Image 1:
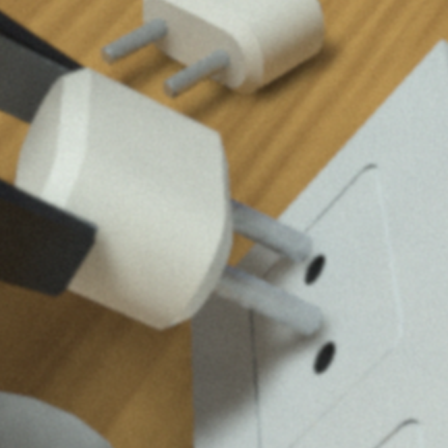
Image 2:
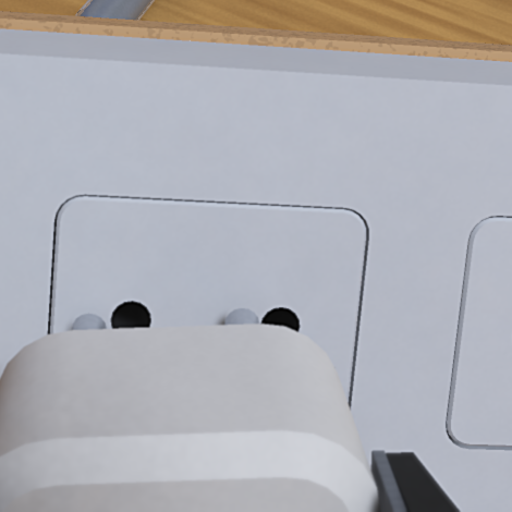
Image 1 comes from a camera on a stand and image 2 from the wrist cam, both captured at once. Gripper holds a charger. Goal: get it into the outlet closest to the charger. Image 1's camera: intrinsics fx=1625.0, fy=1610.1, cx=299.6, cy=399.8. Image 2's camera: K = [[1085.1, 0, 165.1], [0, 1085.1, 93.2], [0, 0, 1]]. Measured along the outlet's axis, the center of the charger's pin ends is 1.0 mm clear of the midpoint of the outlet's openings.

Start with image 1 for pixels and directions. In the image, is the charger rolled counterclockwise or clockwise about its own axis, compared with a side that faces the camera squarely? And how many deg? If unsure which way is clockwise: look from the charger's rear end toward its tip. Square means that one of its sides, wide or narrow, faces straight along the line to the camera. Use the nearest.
clockwise, 28°
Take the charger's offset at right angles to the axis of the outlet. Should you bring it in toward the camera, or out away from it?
In toward the camera
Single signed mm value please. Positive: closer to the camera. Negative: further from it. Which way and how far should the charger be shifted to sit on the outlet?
4.4
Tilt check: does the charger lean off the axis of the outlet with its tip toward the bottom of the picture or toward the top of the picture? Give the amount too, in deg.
up, 2°
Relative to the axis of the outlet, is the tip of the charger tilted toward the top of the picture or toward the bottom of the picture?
up
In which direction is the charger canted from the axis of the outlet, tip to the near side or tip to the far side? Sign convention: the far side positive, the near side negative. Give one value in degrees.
-6
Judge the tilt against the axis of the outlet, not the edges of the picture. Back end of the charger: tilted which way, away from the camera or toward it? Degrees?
Away from the camera, 6°
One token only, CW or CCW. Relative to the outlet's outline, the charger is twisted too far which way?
CCW
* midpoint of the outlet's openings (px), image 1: [319, 312]
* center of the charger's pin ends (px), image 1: [311, 285]
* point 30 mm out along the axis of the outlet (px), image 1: [141, 220]
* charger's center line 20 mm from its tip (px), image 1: [189, 228]
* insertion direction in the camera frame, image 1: [0.80, 0.39, 0.46]
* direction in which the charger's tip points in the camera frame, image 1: [0.85, 0.38, 0.37]
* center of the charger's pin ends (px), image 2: [165, 325]
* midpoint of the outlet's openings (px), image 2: [206, 323]
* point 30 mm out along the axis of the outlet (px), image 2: [242, 436]
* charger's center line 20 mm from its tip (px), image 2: [168, 409]
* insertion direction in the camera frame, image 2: [-0.08, -0.17, 0.98]
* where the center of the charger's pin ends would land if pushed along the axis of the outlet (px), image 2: [164, 322]
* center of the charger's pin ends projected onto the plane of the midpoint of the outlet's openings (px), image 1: [316, 288]
